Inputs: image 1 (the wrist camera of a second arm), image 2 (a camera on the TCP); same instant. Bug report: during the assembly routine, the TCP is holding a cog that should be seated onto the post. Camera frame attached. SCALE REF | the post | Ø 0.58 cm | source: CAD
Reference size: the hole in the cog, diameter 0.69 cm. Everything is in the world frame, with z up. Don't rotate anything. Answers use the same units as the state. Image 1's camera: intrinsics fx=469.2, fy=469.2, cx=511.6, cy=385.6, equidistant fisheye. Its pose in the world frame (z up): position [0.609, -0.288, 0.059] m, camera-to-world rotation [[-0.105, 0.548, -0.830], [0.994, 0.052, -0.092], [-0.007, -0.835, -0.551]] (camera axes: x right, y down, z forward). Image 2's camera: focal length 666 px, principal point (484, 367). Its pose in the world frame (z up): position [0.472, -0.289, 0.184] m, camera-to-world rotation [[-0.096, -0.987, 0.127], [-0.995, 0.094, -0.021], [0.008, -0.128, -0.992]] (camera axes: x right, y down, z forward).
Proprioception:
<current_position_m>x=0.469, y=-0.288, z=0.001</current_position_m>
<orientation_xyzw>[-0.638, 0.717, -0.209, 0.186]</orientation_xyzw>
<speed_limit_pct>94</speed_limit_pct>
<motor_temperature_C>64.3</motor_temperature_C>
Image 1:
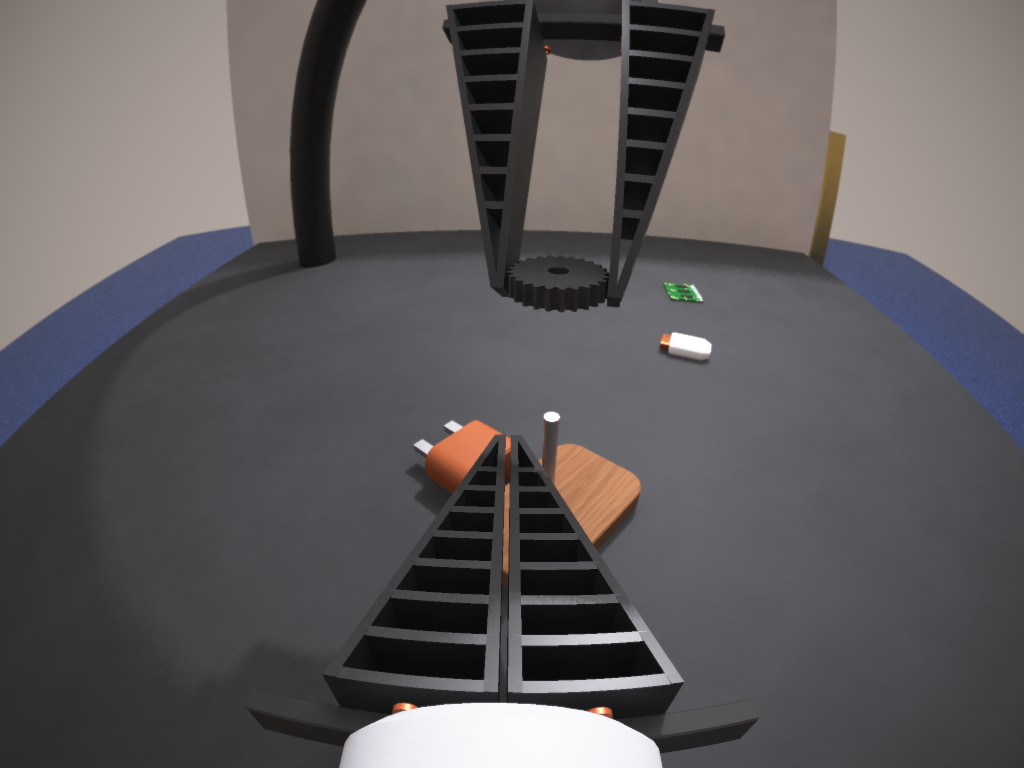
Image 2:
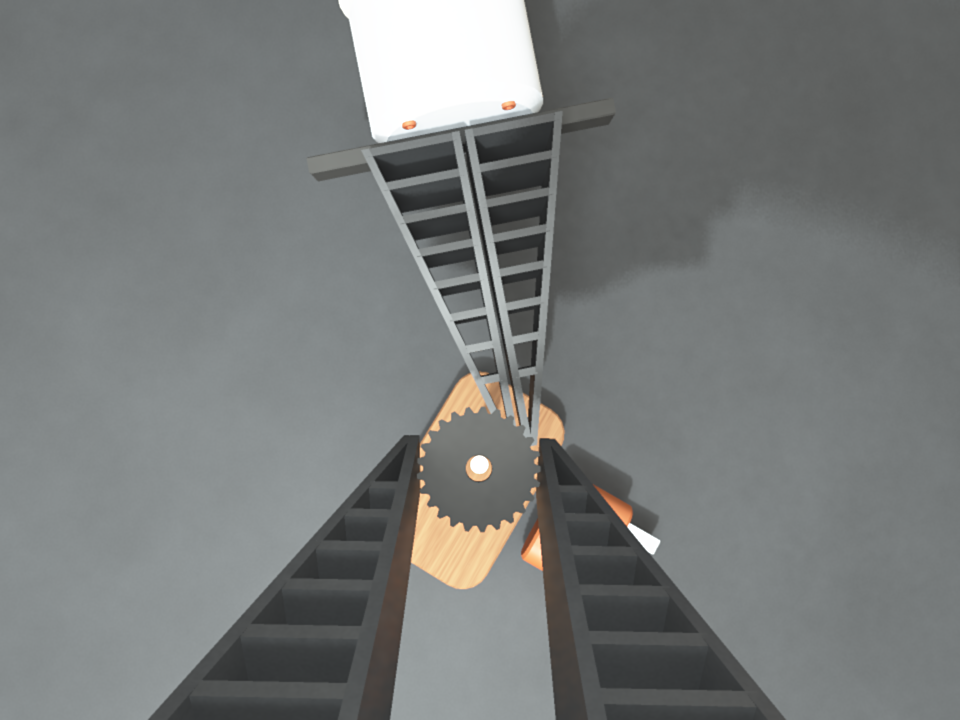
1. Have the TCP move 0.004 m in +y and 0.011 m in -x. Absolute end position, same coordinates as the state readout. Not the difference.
x=0.458, y=-0.284, z=0.001
